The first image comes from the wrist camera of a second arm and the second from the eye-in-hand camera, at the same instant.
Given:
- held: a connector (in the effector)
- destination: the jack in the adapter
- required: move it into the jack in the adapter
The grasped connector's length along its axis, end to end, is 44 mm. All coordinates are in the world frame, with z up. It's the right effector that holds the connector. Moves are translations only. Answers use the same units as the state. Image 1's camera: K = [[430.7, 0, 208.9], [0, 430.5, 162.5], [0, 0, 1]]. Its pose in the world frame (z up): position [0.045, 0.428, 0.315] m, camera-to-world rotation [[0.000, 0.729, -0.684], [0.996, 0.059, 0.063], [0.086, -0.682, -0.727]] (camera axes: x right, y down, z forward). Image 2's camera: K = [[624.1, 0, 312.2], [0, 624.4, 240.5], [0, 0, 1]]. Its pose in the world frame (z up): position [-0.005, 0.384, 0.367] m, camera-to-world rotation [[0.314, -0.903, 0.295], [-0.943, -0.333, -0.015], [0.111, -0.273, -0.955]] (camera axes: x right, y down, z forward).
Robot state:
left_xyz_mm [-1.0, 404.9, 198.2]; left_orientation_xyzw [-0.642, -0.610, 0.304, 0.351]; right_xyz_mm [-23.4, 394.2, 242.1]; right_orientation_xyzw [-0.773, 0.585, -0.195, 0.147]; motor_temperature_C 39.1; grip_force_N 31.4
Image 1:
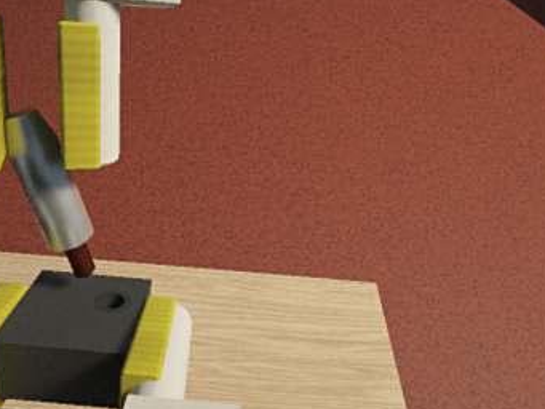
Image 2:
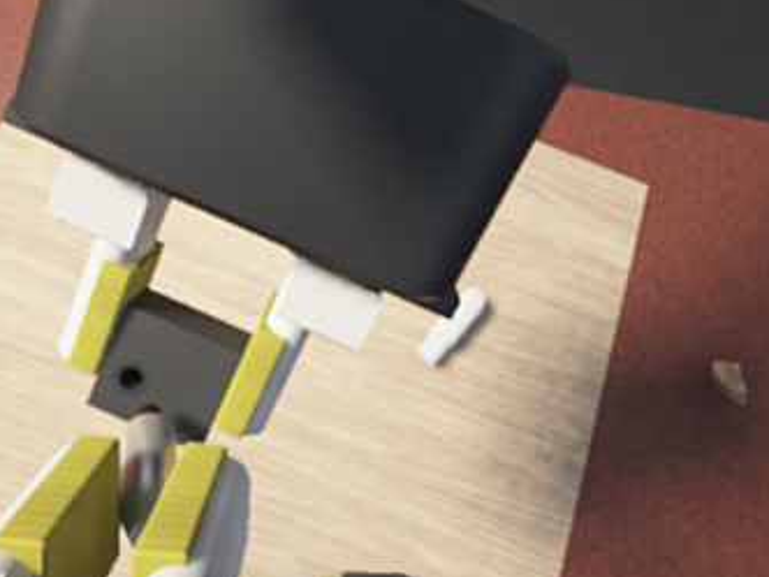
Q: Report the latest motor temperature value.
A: 39.1 C
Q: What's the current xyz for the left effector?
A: [-1.0, 404.9, 198.2]
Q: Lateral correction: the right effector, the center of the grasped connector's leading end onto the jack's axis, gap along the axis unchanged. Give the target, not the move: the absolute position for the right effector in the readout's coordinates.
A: [-20.0, 401.6, 243.9]
